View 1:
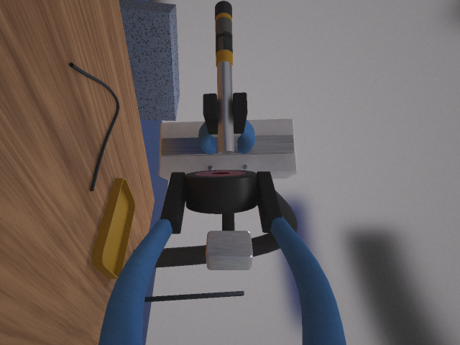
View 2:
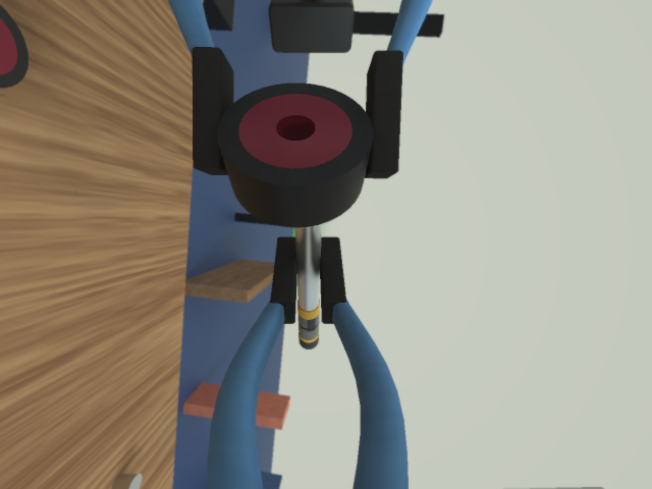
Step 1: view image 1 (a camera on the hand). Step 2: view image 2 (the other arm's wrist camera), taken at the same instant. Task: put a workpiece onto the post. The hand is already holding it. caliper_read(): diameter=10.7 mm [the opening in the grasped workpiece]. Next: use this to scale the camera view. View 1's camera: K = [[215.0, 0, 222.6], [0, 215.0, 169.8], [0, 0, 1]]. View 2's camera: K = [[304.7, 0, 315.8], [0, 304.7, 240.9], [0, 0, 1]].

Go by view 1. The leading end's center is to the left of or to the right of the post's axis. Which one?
left
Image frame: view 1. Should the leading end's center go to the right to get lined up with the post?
yes
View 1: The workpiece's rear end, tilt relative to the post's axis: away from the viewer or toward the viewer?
away
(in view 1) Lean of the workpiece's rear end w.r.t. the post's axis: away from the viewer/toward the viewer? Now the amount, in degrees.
away, 12 degrees
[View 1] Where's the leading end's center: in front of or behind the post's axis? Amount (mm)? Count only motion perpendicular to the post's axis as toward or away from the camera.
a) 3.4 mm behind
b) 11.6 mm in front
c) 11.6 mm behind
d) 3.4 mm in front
d
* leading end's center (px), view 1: (220, 173)
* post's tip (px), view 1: (226, 152)
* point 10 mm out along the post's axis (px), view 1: (226, 168)
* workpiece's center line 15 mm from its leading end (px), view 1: (221, 198)
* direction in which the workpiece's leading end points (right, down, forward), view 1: [-0.02, -1.00, -0.10]
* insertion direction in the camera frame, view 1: [-0.02, -0.99, 0.11]
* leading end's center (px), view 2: (297, 175)
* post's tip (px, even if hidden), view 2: (308, 212)
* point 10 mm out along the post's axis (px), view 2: (308, 189)
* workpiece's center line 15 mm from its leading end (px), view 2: (296, 137)
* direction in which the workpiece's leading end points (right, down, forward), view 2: [-0.02, 0.53, 0.85]
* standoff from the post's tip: 13.1 mm
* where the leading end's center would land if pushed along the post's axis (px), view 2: (298, 206)
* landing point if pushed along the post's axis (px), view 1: (220, 151)
